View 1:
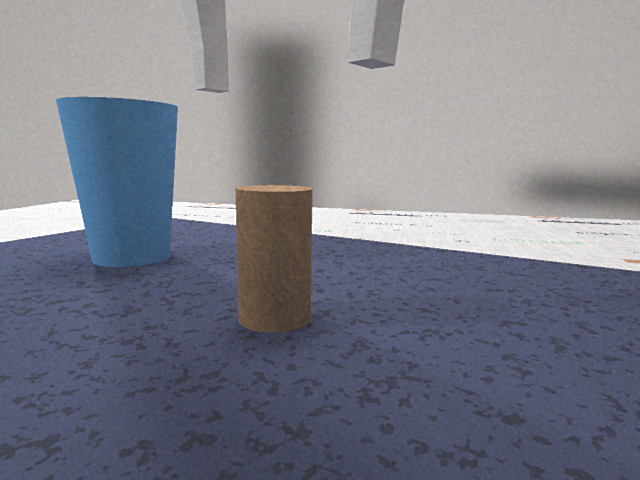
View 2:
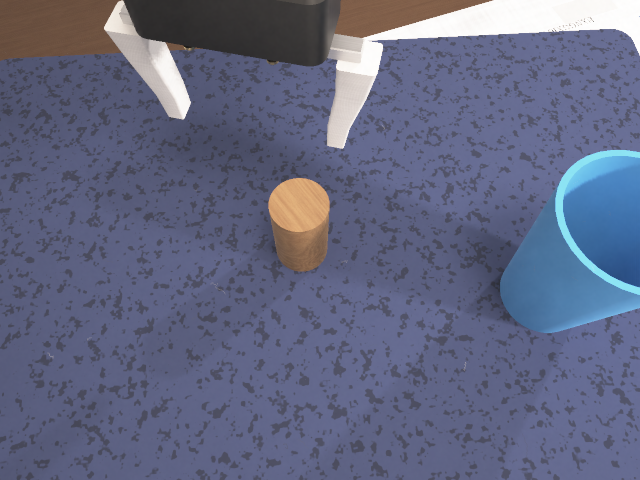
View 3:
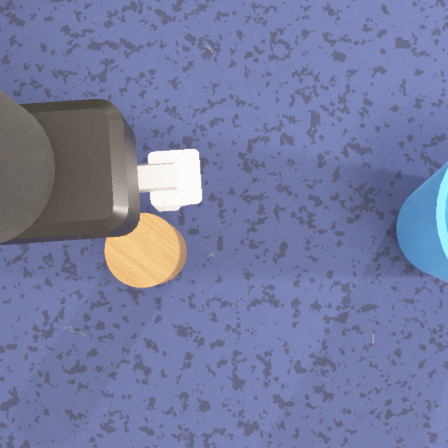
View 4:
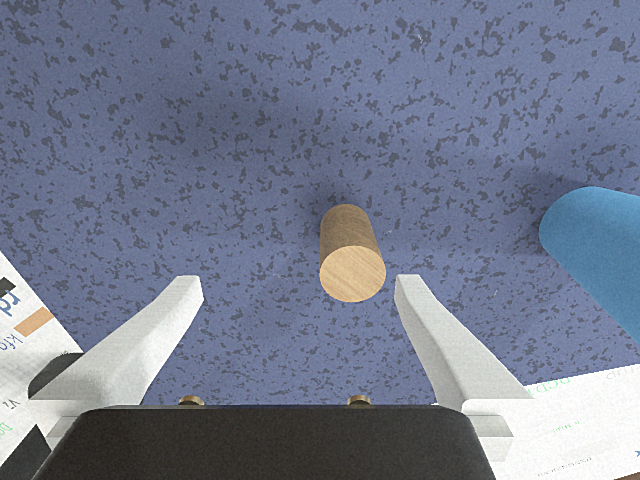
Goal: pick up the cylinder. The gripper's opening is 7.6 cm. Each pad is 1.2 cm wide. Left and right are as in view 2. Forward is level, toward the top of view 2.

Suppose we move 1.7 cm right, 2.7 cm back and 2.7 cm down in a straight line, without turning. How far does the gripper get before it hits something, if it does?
All the way
